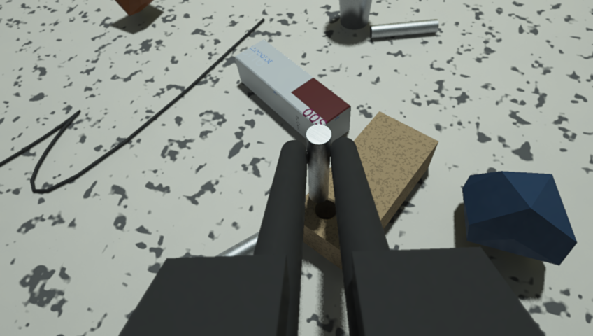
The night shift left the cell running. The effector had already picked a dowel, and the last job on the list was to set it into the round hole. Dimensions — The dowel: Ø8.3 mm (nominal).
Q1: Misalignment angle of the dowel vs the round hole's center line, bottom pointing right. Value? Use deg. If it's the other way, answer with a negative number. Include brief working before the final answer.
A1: Bottom at (318,194)
30 mm back along its center line: (318,153)
If it were straight, that would be at (316,153)
The difference has a component of 2.2 px right
At about 2.8 px/mm, that's 2.2 / 2.8 = 0.8 mm
Its top leans asin(0.8 / 30) = 2° that way, so its bottom points left
Final answer: -2
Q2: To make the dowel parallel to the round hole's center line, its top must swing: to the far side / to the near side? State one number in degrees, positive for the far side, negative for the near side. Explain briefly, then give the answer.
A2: If it were straight, the dowel would be seen about 29° from end-on
It's seen about 29° from end-on
Its top leans 29 - 29 = 0°
Final answer: 0
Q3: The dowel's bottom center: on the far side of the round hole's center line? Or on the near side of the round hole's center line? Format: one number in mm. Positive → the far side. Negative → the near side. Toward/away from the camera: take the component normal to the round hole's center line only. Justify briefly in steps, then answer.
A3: Bottom at (318,194), round hole at (325,208)
Gap along the axis ≈ 1.4 mm
Pushed straight in, it lands at (318,195)
Its miss has a component of 13.1 px to the far side
Scale that way ≈ 2.11 px/mm
Offset = 13.1 / 2.11 = 6.2 mm
Final answer: 6.2
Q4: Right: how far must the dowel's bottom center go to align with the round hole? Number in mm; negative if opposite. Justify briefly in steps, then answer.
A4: Bottom at (318,194), round hole at (325,208)
Gap along the axis ≈ 1.4 mm
Pushed straight in, it lands at (318,195)
Its miss has a component of 6.5 px left
Scale that way ≈ 2.38 px/mm
Offset = 6.5 / 2.38 = 2.7 mm
Final answer: 2.7
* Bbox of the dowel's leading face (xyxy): [308, 185, 328, 202]
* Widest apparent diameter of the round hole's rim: 22 px
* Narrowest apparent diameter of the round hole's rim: 20 px
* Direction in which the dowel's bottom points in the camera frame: [0.05, 0.54, 0.84]
